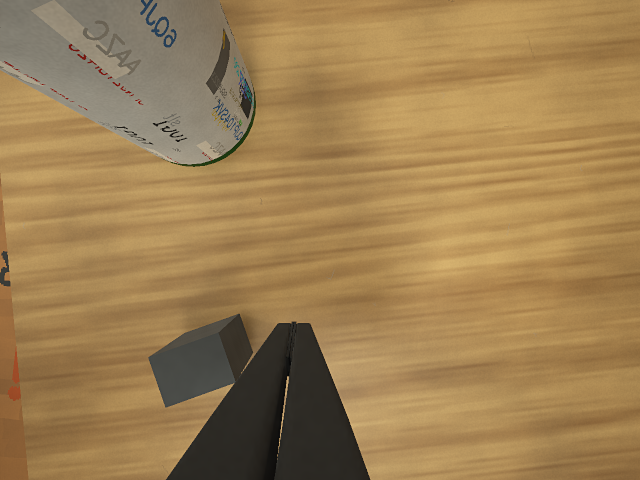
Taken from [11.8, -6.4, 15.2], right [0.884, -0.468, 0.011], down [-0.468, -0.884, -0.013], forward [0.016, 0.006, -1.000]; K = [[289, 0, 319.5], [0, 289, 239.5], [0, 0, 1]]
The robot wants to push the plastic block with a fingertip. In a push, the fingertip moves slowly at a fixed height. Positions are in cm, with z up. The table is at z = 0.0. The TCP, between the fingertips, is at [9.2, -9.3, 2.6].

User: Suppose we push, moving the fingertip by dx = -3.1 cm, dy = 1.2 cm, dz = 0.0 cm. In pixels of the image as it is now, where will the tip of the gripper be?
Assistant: [217, 339]

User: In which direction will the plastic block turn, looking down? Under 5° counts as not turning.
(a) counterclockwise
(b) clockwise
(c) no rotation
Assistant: a
